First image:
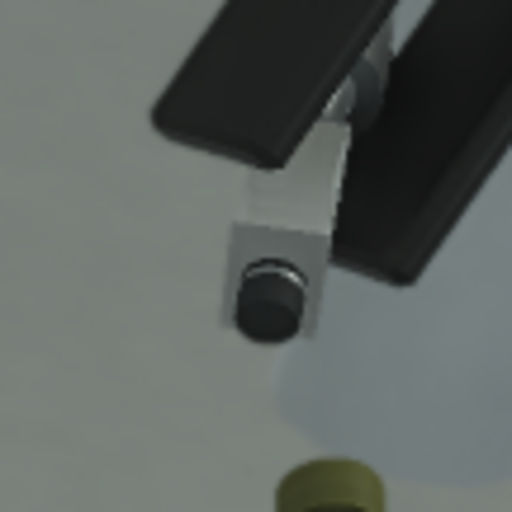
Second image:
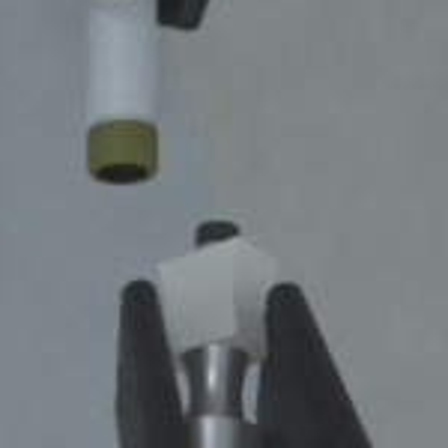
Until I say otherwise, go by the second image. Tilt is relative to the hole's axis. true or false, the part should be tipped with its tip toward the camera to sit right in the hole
true
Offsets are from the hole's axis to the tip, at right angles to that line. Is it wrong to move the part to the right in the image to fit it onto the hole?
Yes
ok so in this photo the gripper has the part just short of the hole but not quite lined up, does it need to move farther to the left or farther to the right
farther to the left
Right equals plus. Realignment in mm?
-12.2 mm
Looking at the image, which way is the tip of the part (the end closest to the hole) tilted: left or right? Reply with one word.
right
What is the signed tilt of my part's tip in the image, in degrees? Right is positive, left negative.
2.2°
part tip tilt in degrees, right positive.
2.2
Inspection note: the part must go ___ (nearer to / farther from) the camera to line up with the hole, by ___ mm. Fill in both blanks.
Farther from, 2.0 mm
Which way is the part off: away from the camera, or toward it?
toward
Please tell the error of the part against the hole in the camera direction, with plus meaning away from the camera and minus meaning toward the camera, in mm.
-2.0 mm
